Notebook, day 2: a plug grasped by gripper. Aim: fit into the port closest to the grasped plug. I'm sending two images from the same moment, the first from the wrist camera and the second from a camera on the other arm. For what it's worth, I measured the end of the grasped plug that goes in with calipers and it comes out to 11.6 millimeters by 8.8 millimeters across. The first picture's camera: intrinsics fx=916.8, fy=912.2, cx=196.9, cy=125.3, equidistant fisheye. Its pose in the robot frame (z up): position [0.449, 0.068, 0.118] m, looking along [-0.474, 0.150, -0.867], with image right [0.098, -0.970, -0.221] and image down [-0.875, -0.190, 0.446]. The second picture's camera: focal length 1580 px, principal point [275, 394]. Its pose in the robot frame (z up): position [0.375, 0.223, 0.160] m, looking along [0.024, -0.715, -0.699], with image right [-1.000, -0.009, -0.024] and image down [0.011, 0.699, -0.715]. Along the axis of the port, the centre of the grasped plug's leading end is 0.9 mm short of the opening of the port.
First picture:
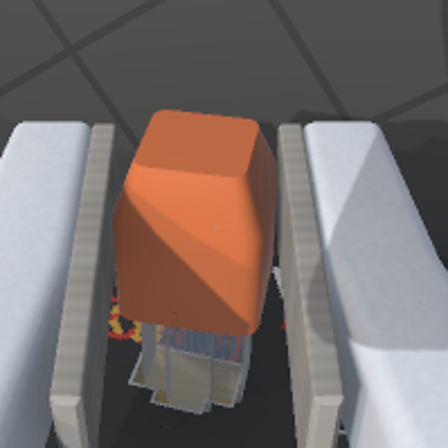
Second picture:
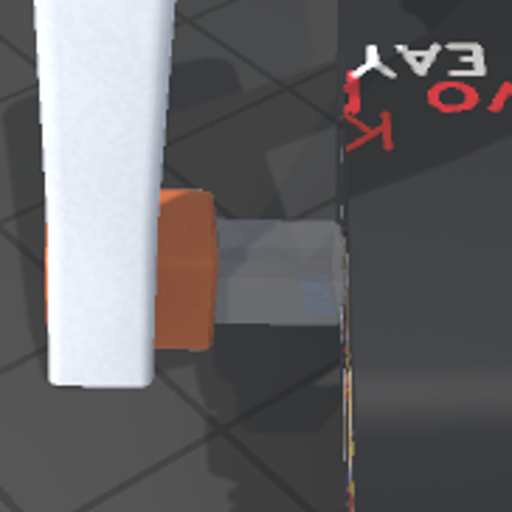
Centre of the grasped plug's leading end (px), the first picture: [197, 376]
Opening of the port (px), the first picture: [187, 374]
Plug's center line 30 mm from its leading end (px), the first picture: [197, 178]
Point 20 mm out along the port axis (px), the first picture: [204, 243]
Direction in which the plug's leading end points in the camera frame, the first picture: [0.00, 0.83, 0.55]
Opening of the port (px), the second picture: [346, 285]
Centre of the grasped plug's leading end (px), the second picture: [338, 272]
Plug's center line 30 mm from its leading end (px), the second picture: [85, 267]
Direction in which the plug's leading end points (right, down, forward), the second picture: [0.99, 0.01, 0.11]
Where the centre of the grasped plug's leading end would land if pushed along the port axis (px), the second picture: [345, 272]
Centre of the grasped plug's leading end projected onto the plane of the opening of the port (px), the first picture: [197, 381]
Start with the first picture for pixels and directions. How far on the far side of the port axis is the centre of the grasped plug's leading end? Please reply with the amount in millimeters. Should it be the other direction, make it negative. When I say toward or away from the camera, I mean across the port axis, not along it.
-1.0
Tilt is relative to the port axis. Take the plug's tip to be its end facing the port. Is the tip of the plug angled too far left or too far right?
Too far right
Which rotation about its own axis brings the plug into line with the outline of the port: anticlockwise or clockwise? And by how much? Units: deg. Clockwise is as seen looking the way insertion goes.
Clockwise, 1.7 degrees
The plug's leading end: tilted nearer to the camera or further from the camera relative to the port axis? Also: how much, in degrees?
Further, 5.6 degrees
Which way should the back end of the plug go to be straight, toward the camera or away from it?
Away from the camera, by 5.6°.
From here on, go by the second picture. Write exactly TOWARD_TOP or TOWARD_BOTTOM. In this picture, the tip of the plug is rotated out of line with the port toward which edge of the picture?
TOWARD_BOTTOM
